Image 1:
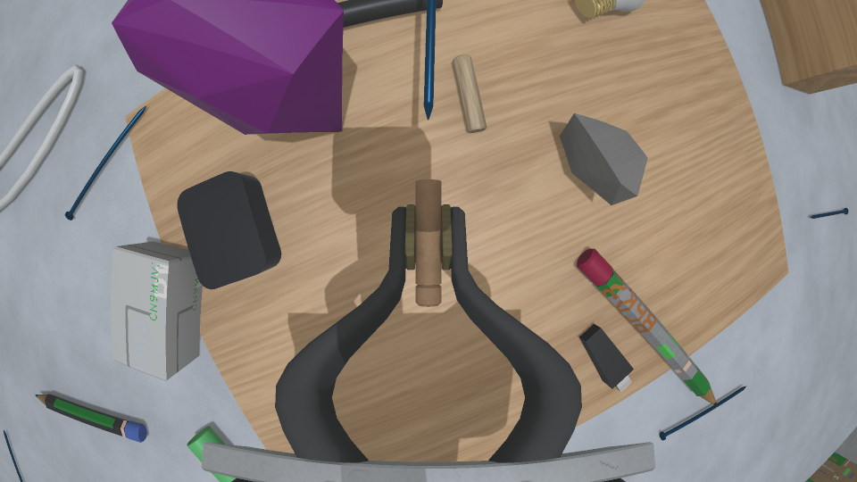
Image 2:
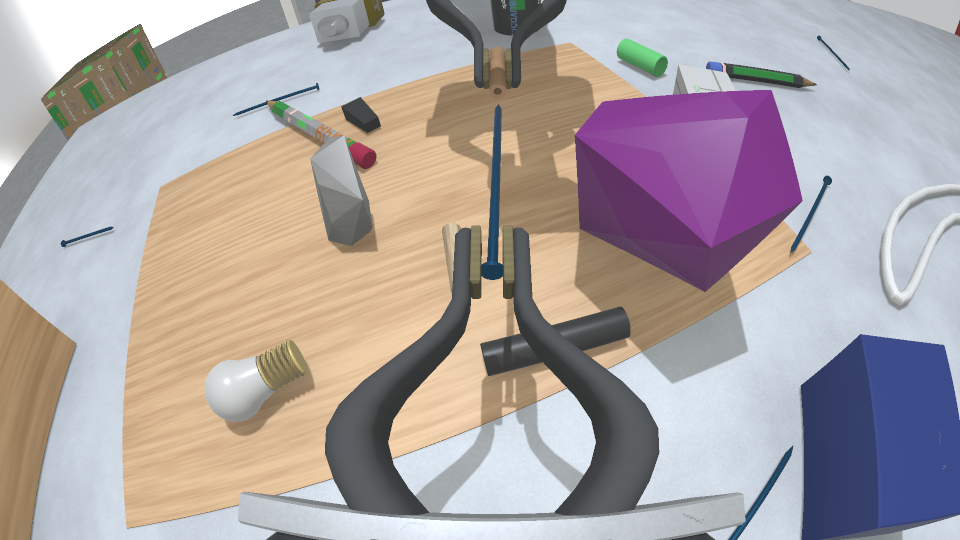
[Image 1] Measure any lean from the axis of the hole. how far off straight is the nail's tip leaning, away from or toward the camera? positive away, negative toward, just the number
+6°
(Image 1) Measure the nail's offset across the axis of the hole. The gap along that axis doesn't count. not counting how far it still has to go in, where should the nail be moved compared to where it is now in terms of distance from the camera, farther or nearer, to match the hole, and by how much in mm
farther, 4.4 mm
